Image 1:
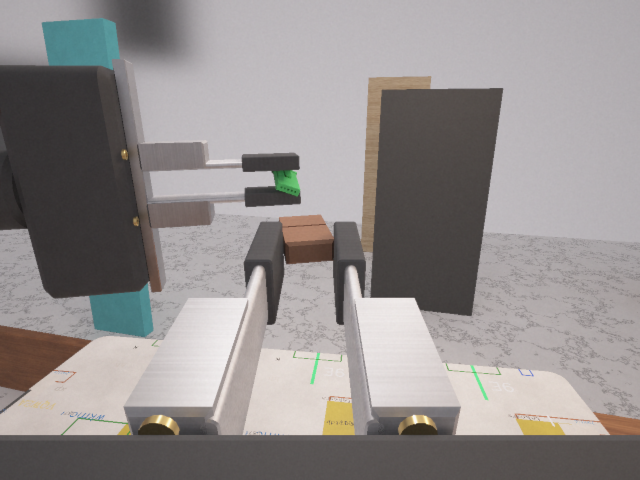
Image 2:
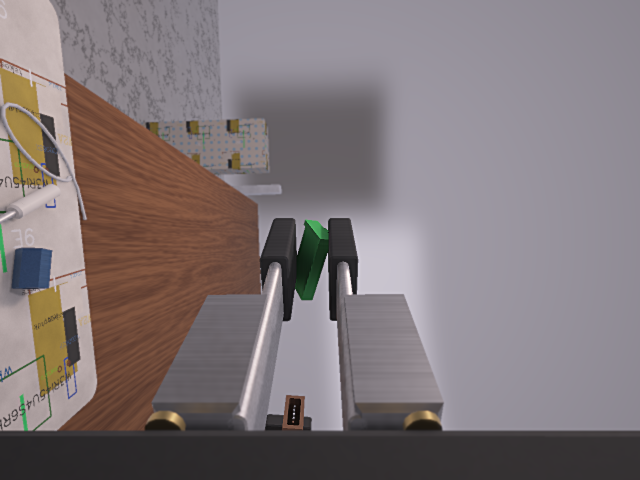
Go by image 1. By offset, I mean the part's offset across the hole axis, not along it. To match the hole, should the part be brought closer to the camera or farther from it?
Closer
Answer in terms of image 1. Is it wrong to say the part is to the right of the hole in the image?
No
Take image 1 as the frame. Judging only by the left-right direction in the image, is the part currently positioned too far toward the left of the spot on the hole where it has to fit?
No
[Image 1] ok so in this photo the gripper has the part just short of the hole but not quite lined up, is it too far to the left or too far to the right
too far to the right
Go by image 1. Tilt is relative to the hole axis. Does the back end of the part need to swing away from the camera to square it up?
Yes
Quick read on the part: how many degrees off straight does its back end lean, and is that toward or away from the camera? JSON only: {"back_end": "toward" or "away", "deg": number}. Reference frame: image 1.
{"back_end": "toward", "deg": 10}
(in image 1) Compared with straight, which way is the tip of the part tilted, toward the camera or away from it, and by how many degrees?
Away from the camera, 10°
